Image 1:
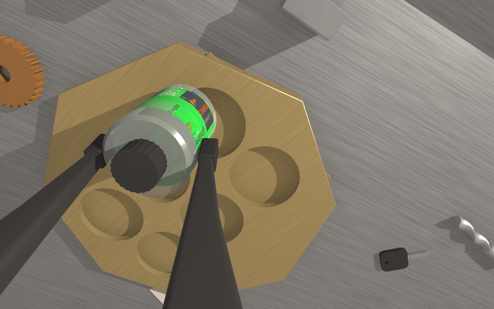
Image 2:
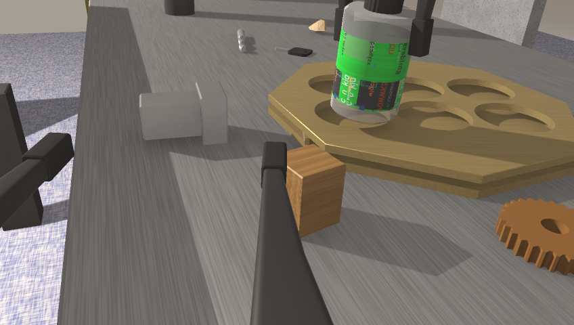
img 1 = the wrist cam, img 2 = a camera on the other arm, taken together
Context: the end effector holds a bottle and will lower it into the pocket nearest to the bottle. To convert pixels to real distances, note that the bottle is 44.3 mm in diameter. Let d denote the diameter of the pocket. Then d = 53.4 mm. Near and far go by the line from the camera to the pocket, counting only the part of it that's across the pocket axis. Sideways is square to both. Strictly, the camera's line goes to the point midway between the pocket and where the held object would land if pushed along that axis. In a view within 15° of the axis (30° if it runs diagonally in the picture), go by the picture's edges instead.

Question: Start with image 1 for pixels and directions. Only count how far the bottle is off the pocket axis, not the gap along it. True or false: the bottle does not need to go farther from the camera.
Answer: False
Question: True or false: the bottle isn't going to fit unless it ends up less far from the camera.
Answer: False
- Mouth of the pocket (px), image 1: x=207, y=125
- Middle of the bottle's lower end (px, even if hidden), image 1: x=184, y=116
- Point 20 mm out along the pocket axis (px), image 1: x=203, y=136
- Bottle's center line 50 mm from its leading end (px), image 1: x=156, y=147
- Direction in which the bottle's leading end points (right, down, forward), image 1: [0.12, -0.42, 0.90]
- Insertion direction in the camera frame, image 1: [0.05, -0.45, 0.89]
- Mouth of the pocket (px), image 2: x=352, y=112
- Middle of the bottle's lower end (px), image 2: x=363, y=109
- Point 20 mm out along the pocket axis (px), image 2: x=355, y=84
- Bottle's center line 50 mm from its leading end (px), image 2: x=377, y=35
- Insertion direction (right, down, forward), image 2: [-0.04, 0.88, 0.48]
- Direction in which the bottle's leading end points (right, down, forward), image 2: [-0.08, 0.84, 0.54]
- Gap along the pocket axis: 8.6 mm
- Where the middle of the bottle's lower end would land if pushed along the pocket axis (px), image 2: x=361, y=121
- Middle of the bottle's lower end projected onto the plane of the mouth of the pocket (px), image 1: x=186, y=112
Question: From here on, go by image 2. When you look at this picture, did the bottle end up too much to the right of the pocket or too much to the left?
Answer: right
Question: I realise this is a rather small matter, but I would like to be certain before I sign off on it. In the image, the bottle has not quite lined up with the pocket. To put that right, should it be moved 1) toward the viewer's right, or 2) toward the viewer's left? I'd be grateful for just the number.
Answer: 2
